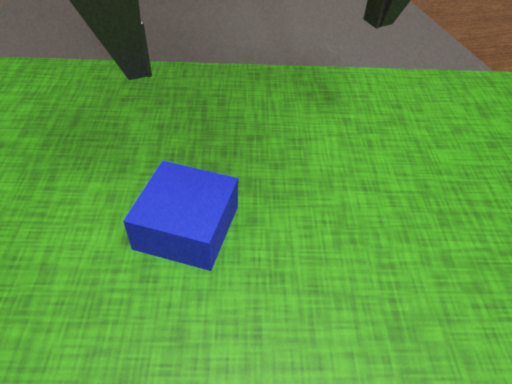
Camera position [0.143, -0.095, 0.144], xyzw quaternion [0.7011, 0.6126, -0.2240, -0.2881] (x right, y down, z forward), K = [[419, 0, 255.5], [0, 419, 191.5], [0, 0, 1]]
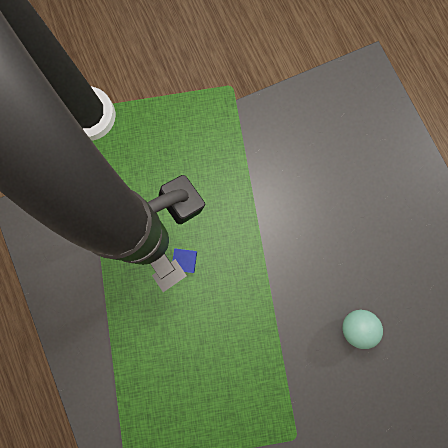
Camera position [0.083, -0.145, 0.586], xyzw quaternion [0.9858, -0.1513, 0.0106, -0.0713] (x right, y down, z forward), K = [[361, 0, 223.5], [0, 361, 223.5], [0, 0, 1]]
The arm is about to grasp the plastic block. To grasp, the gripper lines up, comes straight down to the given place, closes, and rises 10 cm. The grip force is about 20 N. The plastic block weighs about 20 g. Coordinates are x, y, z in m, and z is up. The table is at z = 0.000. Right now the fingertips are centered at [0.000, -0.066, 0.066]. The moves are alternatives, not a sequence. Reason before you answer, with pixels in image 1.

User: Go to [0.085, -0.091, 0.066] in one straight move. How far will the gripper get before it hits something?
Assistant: Path of the gripper's tip: [269, 45] to [221, 232]
Height above the table: 0.066 m to 0.066 m
Nothing is in the way.
Answer: All the way

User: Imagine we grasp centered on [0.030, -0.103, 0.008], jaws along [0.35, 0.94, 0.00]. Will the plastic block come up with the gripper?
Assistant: Open fingertips: [81, 196] and [294, 236]
Their height above the table: 0.008 m
Way in: clear.
The fingers overlap it by 0.011 m from their tips.
Width at the pads: 0.034 m
Once gripped, the pads press on it head-on.
Weight: about 20 g
Center of mass: [185, 213], 0.000 m horizontally from the middle of where it's gripped
The pads can hold that.
Answer: Yes.

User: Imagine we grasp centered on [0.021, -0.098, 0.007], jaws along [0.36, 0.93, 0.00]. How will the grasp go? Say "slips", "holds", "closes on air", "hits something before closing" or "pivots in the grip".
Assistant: Open fingertips: [96, 181] and [300, 221]
Their height above the table: 0.007 m
Way in: clear.
The fingers overlap it by 0.012 m from their tips.
Width at the pads: 0.034 m
Once gripped, the pads press on it head-on.
Weight: about 20 g
Center of mass: [185, 213], 0.010 m horizontally from the middle of where it's gripped
The pads can hold that.
Answer: holds
